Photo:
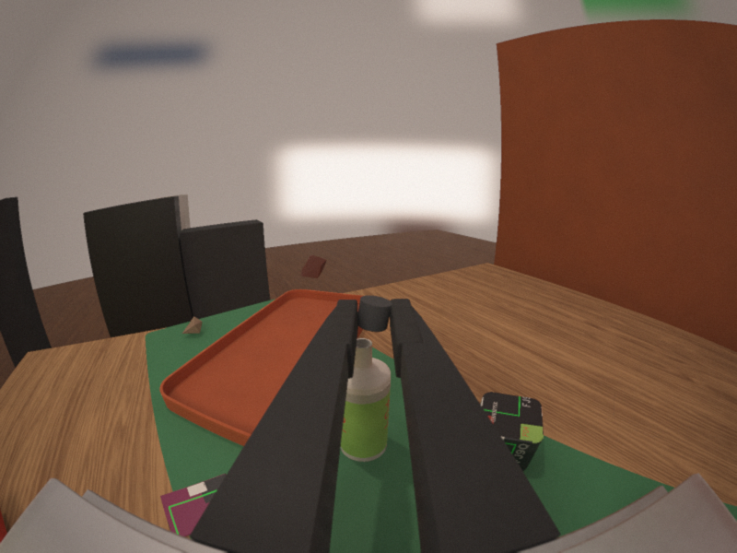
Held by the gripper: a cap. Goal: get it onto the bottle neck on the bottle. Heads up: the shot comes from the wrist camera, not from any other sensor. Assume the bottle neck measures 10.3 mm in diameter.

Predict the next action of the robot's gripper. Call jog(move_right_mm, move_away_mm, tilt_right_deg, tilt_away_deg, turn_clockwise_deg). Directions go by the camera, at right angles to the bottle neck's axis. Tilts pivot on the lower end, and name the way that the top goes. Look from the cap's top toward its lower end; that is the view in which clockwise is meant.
jog(-4.8, 3.4, -9, -4, 0)
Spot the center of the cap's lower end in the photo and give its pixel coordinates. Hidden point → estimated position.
(371, 325)
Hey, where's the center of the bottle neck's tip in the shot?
(362, 343)
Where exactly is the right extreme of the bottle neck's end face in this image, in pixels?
(372, 343)
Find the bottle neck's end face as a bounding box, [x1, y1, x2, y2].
[352, 338, 372, 348]
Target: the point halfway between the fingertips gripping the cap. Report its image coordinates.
(373, 313)
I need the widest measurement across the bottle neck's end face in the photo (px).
20 px
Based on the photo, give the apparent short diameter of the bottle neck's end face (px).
10 px
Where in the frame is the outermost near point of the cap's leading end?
(372, 332)
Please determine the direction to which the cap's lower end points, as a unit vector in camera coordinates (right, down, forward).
[-0.17, 0.96, 0.24]
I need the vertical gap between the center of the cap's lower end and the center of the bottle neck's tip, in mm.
12 mm
